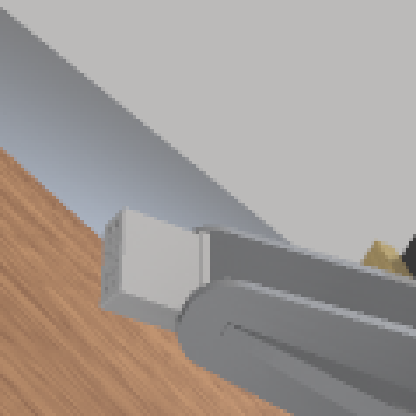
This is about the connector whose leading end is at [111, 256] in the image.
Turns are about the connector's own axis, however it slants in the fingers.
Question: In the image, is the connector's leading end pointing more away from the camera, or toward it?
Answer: toward
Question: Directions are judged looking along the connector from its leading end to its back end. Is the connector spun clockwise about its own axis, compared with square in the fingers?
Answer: yes
